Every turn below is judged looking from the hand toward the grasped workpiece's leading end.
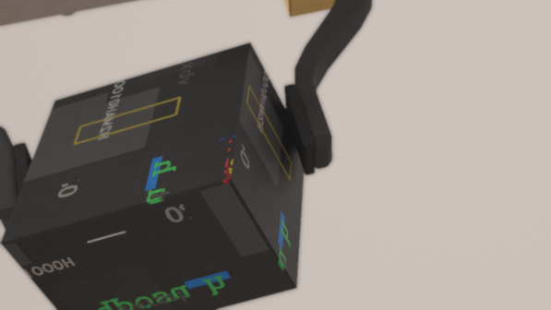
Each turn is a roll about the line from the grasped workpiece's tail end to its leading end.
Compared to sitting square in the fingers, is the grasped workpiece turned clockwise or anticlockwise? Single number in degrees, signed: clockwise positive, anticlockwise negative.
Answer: +16.9
